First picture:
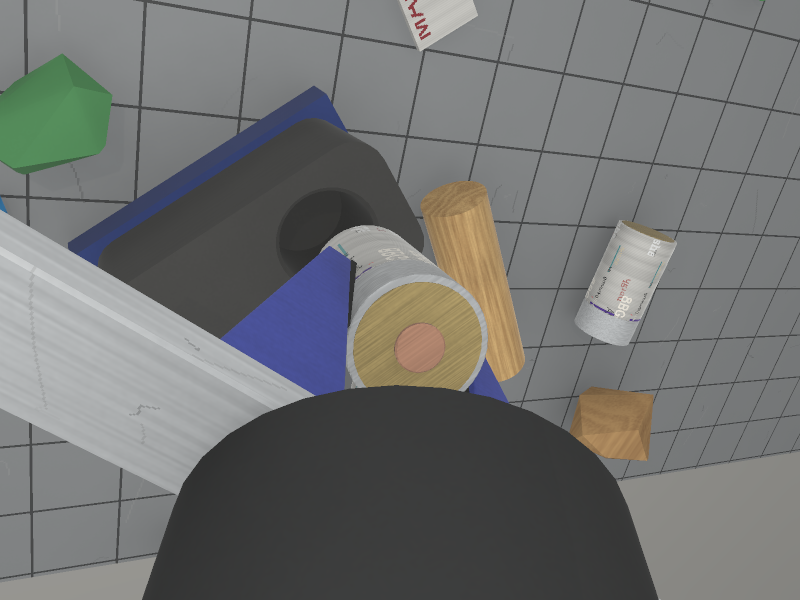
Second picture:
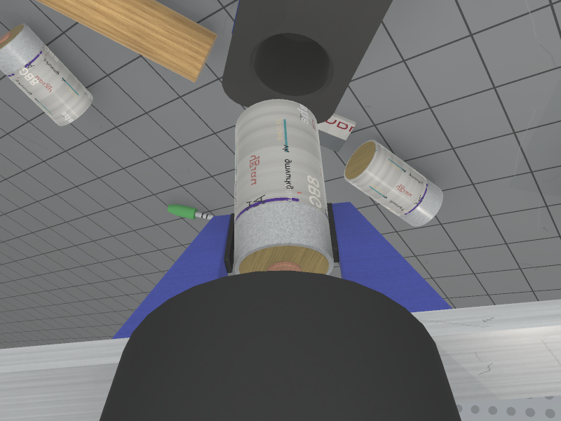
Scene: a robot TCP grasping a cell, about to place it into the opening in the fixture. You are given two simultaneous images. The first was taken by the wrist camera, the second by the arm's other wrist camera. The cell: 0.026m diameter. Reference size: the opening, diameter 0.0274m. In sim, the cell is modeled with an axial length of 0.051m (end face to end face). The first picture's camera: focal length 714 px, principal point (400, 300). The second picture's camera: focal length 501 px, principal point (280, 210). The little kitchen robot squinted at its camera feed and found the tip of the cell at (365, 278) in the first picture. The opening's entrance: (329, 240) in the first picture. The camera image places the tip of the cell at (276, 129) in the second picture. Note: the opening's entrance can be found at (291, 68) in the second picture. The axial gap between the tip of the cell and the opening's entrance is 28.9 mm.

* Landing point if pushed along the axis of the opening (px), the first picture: (331, 242)
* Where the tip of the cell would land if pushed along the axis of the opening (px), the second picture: (288, 68)
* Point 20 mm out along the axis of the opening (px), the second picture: (283, 109)

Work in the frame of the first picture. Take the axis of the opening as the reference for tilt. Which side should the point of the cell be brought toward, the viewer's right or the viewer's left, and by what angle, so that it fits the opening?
The viewer's left, 7.9°

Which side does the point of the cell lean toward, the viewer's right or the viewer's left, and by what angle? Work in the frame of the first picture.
The viewer's right, 7.9°
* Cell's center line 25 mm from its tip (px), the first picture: (388, 307)

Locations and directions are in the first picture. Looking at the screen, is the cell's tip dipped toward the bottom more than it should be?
Yes

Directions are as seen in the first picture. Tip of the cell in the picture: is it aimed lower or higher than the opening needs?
lower
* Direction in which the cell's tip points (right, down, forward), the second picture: [-0.04, -0.82, 0.57]
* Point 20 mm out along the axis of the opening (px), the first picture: (351, 264)
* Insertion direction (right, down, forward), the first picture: [-0.37, -0.37, 0.85]
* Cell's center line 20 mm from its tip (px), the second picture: (279, 178)

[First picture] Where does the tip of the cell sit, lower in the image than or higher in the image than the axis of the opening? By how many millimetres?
1 mm lower

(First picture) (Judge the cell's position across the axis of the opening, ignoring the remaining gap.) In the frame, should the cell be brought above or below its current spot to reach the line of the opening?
Above

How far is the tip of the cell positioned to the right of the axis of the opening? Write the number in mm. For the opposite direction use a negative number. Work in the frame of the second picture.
-1

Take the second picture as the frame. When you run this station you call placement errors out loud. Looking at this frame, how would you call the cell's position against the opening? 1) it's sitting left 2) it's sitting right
1

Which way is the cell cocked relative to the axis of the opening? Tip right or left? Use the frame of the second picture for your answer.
Left

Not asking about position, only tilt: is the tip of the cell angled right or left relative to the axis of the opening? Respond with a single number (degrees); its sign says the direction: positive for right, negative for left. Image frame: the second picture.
-10.5
